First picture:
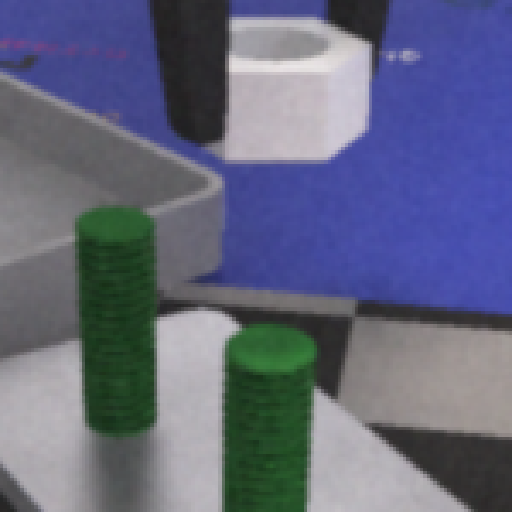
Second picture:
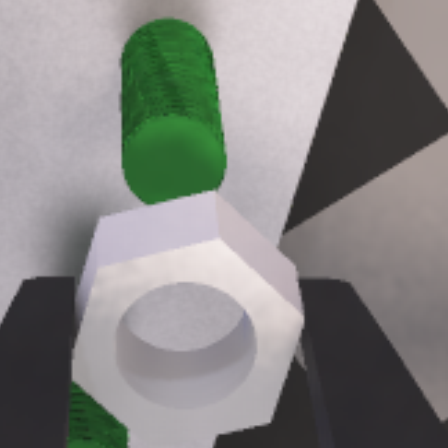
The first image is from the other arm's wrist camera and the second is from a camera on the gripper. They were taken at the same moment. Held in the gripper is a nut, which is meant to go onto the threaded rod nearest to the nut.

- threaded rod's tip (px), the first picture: (270, 345)
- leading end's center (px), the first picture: (271, 131)
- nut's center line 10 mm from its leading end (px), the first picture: (272, 45)
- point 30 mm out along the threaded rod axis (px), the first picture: (278, 115)
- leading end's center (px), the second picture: (181, 291)
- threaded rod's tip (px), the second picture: (174, 165)
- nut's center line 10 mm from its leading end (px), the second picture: (185, 345)
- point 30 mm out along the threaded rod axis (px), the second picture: (182, 292)
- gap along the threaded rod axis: 27.8 mm
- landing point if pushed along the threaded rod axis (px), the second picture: (174, 173)
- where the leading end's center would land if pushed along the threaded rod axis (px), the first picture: (264, 342)
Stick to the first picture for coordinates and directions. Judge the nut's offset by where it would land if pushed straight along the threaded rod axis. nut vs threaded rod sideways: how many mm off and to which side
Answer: 0.7 mm, left
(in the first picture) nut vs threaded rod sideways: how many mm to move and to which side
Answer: 0.7 mm, right
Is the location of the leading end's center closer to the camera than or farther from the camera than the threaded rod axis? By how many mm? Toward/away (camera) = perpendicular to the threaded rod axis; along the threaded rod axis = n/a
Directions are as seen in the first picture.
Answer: 0.7 mm farther
